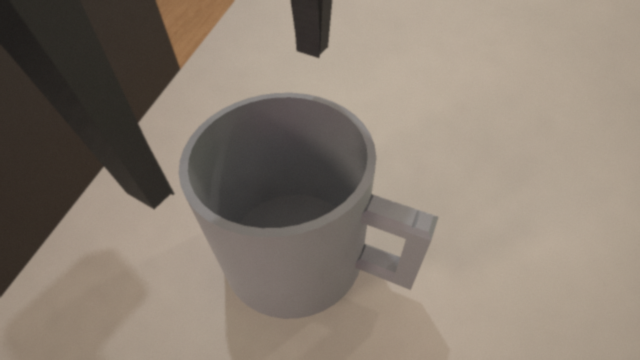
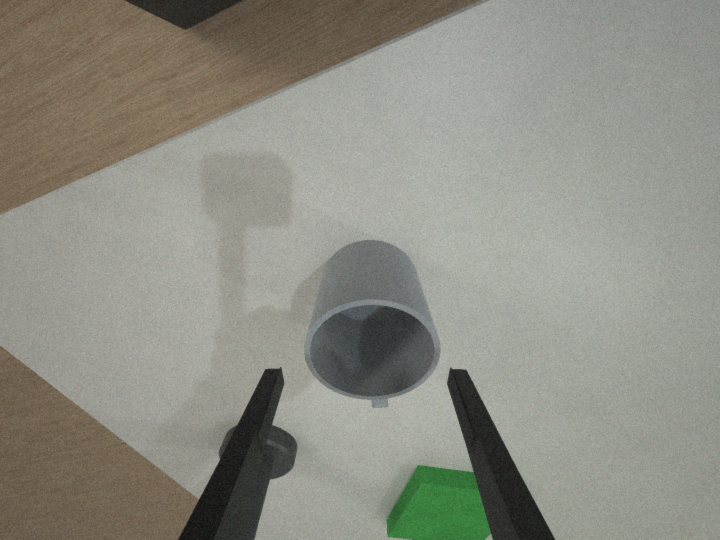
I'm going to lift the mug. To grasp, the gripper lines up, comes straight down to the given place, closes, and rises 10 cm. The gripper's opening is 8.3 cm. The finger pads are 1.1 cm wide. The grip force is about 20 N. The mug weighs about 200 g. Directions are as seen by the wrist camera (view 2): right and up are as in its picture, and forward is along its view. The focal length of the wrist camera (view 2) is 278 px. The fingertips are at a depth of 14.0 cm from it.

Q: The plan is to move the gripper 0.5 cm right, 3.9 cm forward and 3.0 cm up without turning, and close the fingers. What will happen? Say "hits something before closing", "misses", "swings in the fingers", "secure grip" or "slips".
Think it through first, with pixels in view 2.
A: Open fingertips: [307, 305] and [436, 305]
Their height above the table: 5.2 cm
Way in: clear.
The fingers overlap it by 2.8 cm from their tips.
Width at the pads: 7.5 cm
Once gripped, the pads press on it about 5° from head-on.
Weight: about 200 g
Center of mass: [371, 314], 2.2 cm horizontally from the middle of where it's gripped
The pads can hold that.
Answer: secure grip

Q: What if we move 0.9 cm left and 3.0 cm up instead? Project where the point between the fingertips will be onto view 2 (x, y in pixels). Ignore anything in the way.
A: [346, 316]

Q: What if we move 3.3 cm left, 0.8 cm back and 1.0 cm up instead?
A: [295, 361]

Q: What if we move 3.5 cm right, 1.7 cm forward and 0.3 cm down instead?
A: [426, 369]

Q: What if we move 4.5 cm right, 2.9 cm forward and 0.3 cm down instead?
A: [438, 361]
